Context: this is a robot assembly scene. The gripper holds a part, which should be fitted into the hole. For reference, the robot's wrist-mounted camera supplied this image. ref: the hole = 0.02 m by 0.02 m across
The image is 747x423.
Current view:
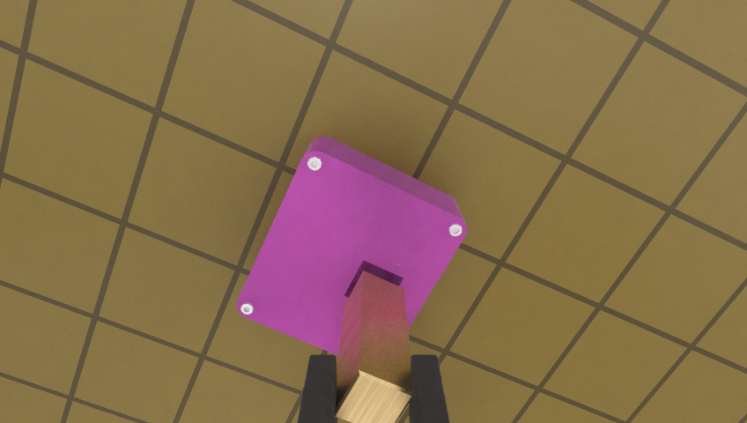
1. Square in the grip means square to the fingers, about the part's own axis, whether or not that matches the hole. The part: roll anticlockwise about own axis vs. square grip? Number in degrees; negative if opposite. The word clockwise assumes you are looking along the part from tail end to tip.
-26

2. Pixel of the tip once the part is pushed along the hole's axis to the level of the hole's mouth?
(373, 287)

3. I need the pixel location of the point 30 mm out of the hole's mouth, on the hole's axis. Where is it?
(373, 325)

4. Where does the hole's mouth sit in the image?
(373, 286)

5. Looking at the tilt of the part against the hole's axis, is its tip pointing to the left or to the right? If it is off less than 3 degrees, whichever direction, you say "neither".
neither

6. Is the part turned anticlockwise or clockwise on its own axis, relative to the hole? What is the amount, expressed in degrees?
0 degrees

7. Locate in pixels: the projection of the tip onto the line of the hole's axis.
(373, 295)

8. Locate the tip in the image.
(373, 296)

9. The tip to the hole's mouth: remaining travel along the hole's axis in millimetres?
7.7 mm

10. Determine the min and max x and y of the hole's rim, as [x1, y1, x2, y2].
[344, 260, 403, 312]

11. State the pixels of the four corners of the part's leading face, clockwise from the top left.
(364, 272), (401, 288), (382, 319), (346, 304)

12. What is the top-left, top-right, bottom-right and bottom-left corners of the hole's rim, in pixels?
(363, 260), (403, 278), (383, 312), (344, 295)

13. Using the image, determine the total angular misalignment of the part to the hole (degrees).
0 degrees
